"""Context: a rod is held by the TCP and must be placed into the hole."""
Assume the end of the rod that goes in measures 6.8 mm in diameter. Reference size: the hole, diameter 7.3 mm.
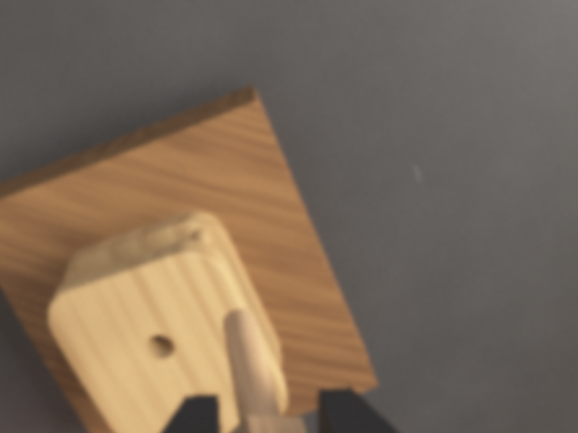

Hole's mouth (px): (159, 347)
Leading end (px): (239, 322)
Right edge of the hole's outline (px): (174, 348)
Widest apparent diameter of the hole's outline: 30 px
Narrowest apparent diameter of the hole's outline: 24 px
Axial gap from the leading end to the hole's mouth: 22 mm
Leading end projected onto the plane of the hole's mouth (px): (237, 275)
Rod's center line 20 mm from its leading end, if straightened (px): (241, 379)

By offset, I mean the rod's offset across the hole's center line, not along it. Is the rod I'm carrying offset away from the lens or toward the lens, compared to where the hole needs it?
It's offset toward the lens.

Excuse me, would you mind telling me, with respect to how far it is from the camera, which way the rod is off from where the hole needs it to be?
Too near the camera

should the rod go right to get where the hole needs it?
no

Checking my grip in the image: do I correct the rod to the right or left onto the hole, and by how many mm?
Left, 17 mm

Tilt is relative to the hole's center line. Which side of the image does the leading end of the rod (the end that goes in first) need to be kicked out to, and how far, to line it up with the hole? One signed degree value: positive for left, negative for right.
-5°

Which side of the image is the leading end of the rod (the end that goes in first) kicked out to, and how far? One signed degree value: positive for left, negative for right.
5°
